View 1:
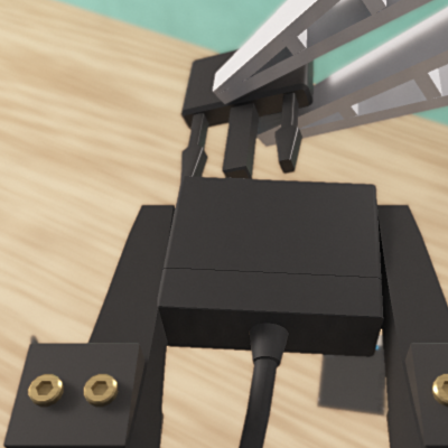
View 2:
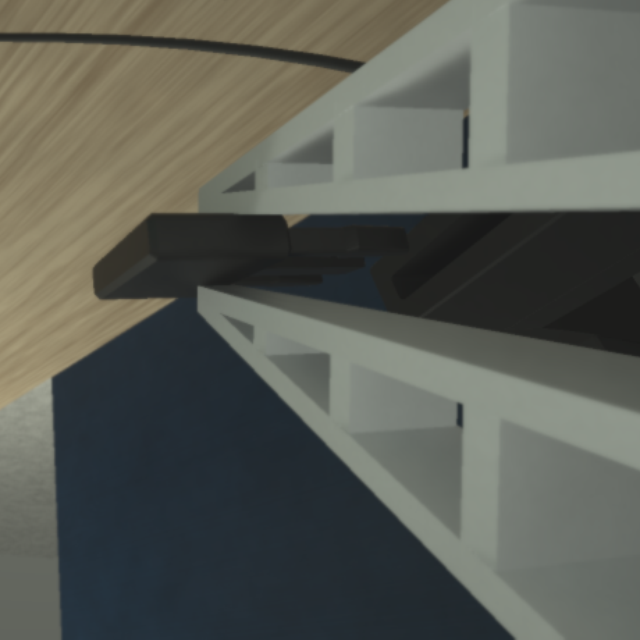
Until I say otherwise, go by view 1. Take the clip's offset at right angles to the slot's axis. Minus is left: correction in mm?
9.6 mm
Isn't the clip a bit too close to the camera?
No
